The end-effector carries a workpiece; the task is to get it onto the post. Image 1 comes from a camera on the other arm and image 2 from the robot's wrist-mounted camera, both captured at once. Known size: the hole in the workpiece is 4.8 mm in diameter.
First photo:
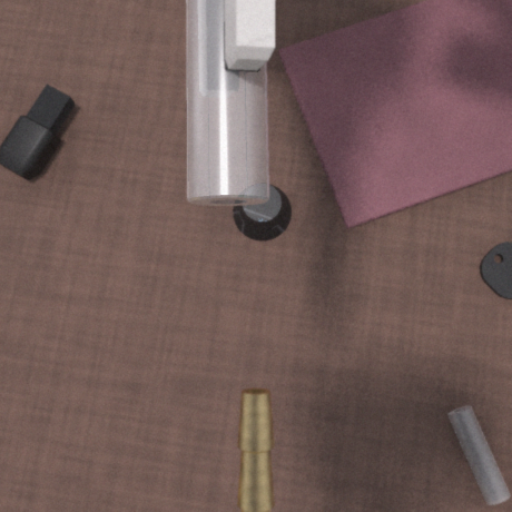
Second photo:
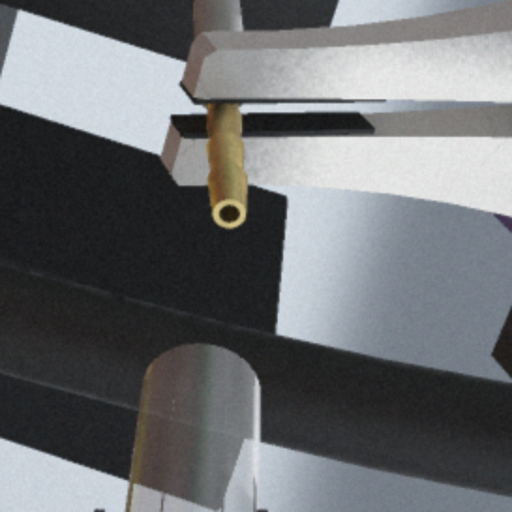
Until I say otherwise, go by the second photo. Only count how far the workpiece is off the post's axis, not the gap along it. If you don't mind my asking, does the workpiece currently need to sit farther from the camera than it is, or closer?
closer
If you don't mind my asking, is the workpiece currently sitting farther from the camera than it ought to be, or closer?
farther
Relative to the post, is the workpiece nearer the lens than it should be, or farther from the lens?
Farther
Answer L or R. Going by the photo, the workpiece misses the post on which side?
L
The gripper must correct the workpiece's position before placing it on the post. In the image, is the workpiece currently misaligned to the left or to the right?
To the left
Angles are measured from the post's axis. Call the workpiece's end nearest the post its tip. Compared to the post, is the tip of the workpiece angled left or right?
Right.
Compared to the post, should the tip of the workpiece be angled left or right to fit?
Left.
